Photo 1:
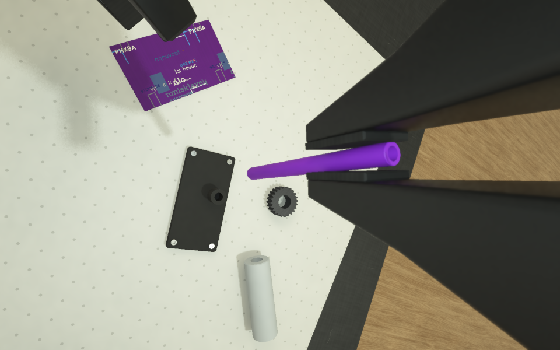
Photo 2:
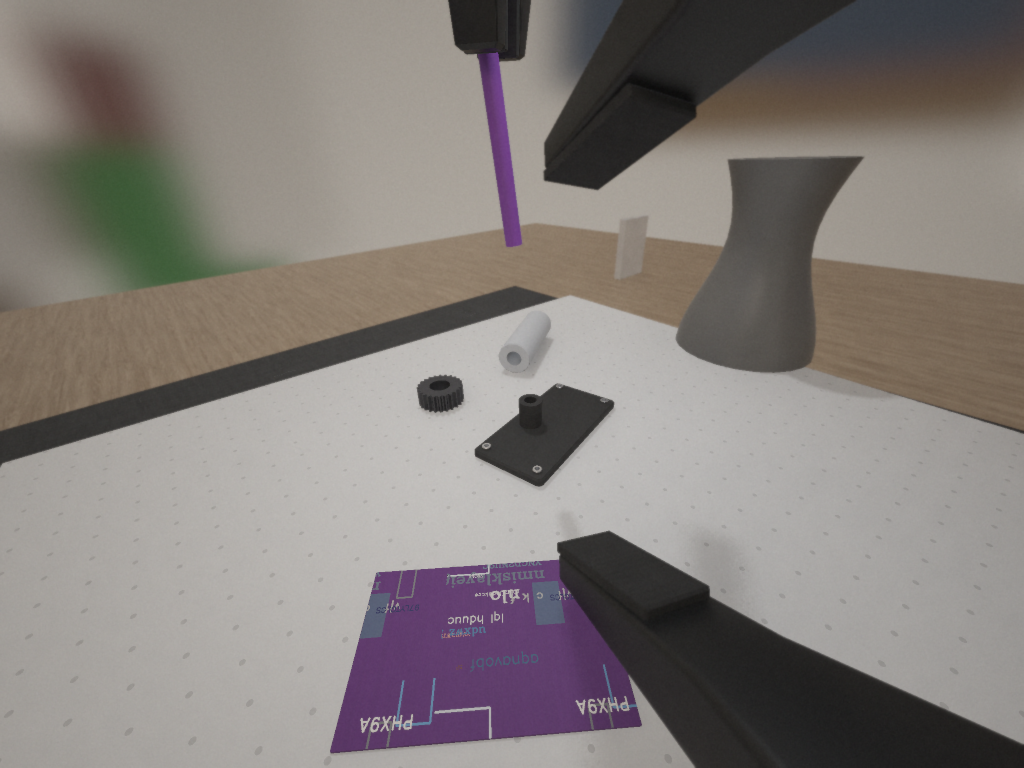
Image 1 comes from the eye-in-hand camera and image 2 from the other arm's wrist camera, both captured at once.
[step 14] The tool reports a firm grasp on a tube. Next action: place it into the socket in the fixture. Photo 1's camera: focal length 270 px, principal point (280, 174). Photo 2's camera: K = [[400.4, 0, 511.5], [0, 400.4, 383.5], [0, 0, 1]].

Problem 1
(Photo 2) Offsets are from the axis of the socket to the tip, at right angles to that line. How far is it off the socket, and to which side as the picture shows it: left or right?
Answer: 7 mm to the left

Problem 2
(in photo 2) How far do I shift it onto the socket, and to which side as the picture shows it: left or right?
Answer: 7 mm to the right

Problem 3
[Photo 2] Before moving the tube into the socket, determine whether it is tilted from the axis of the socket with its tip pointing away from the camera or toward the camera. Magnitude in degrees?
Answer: Away, 1°

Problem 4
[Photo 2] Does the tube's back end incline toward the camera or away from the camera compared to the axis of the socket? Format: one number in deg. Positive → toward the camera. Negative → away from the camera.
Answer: 1

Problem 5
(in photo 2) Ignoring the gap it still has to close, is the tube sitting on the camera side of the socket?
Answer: Yes

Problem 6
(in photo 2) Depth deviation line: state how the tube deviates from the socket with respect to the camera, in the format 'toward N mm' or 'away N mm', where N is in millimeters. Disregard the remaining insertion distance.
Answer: toward 19 mm

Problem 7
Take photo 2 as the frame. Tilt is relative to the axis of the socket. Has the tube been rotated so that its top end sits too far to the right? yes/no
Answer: no

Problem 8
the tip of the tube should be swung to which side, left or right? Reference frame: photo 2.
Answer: left

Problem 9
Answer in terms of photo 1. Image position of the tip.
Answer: (252, 173)

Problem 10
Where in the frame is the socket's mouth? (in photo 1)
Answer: (218, 197)

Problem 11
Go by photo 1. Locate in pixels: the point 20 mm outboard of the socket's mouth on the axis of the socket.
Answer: (224, 199)

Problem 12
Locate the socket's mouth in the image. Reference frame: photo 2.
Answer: (530, 399)

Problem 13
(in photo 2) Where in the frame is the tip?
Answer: (514, 244)

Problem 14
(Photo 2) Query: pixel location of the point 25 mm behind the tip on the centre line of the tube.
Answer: (504, 177)

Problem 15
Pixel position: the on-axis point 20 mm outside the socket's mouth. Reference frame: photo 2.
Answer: (530, 368)

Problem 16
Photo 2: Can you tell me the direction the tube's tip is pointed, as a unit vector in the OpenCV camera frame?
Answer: [0.14, 0.85, 0.50]

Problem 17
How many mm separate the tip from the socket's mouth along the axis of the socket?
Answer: 87 mm

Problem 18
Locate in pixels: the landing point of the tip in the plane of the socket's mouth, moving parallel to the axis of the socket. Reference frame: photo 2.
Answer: (518, 418)

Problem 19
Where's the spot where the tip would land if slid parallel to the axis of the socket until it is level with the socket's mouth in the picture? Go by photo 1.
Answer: (217, 173)
